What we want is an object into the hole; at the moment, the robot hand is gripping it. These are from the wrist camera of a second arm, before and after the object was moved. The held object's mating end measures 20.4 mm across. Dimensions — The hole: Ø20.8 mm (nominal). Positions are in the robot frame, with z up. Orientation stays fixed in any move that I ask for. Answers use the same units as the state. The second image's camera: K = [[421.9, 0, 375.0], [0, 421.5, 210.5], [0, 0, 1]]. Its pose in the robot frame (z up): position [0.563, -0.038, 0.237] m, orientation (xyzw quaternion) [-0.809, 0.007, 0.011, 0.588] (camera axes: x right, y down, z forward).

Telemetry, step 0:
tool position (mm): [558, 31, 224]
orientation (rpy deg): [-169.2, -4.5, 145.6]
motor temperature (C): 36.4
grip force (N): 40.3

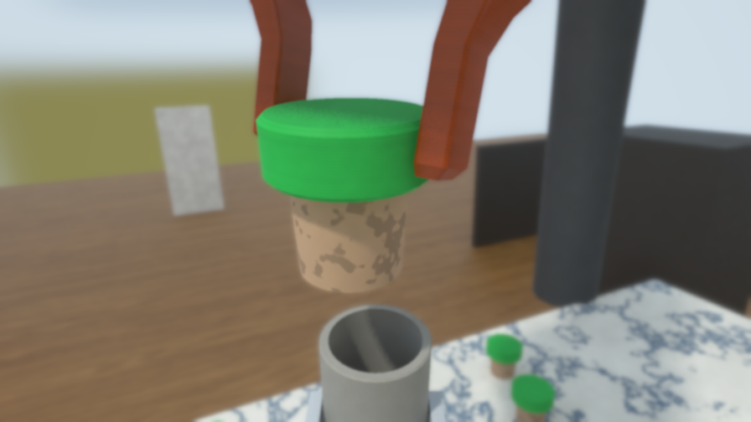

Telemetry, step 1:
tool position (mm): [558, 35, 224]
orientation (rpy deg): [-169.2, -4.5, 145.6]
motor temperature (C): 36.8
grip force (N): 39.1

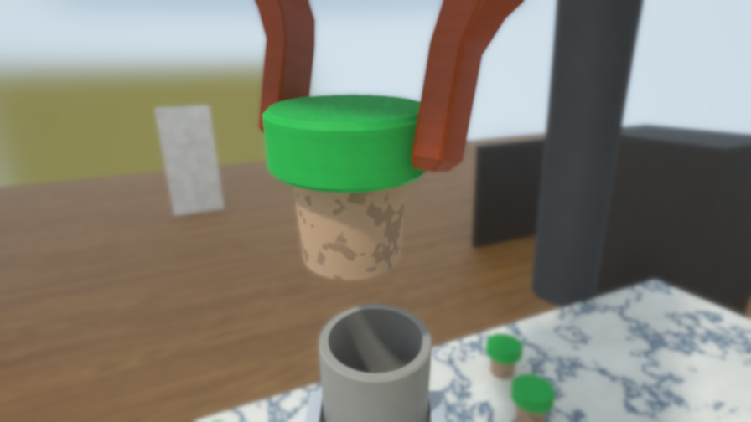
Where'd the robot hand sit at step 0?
[558, 31, 224]
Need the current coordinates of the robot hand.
[558, 35, 224]
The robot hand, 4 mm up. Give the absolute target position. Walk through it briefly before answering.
Now at [558, 35, 224]
Move by [0, 0, 4]
x: 558 + 0 = 558
y: 35 + 0 = 35
z: 224 + 4 = 228
Final answer: [558, 35, 228]
